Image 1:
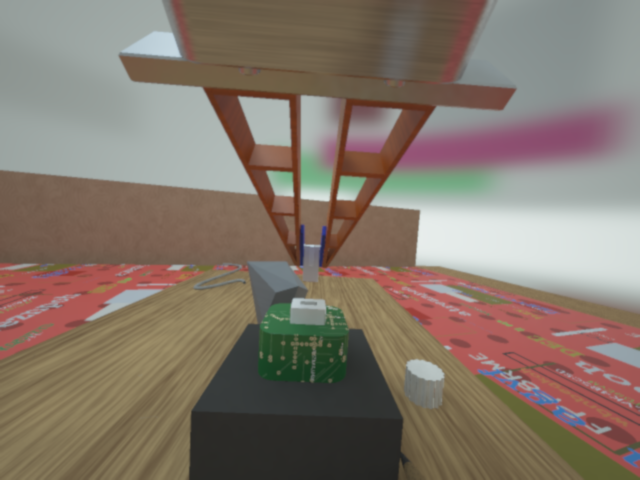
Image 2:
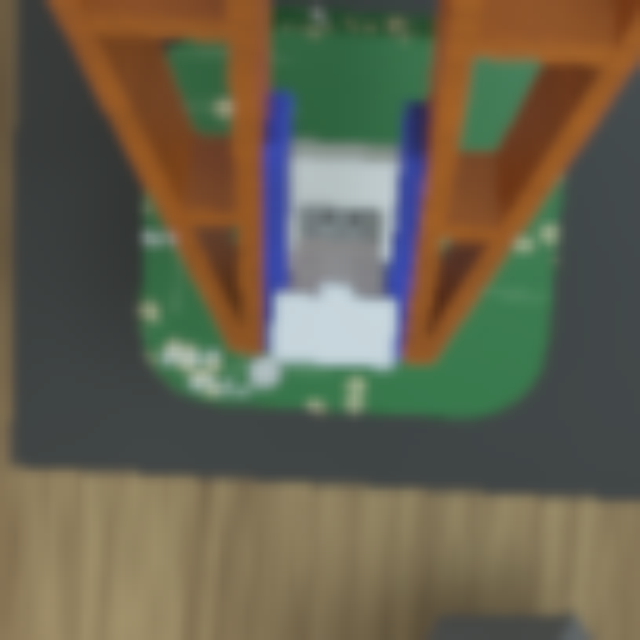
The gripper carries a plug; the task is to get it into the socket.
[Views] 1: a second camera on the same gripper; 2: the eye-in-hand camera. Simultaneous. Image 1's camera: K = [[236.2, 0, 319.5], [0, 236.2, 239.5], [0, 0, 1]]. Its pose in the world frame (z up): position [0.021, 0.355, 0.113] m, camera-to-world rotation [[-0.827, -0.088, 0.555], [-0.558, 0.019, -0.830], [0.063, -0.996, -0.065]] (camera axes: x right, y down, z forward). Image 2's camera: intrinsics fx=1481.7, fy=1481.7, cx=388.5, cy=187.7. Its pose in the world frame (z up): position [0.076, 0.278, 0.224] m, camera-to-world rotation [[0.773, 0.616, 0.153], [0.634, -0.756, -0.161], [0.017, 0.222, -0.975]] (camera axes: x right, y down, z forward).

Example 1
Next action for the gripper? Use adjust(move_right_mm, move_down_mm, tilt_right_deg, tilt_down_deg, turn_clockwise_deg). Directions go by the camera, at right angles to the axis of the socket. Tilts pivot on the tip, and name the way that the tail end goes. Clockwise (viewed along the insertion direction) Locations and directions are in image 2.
adjust(0.0, 0.0, 0, 0, 0)

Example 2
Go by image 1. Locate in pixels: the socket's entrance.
x=308, y=303

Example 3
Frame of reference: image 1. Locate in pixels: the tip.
x=310, y=280

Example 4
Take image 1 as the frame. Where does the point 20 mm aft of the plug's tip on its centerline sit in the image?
x=312, y=246

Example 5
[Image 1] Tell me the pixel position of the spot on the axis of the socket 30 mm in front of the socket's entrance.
x=311, y=252

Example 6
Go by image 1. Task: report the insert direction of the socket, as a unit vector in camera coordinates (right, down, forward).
[-0.06, 1.00, 0.07]

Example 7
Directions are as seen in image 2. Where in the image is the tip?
x=338, y=266

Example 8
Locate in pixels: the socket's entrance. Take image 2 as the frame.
x=340, y=233

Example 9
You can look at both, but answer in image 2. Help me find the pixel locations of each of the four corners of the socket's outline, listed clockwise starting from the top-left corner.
x=297, y=203, x=385, y=208, x=382, y=262, x=294, y=257

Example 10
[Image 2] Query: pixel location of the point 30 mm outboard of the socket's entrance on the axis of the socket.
x=335, y=316

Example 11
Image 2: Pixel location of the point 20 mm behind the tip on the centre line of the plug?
x=334, y=328

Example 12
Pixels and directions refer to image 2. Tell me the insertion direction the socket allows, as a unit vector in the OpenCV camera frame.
[-0.02, -0.22, 0.97]

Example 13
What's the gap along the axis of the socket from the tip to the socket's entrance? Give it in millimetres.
13.4 mm

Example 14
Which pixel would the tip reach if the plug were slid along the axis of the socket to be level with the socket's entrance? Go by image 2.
x=340, y=233

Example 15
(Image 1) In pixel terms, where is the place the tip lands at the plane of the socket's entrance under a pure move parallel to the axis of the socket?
x=308, y=303
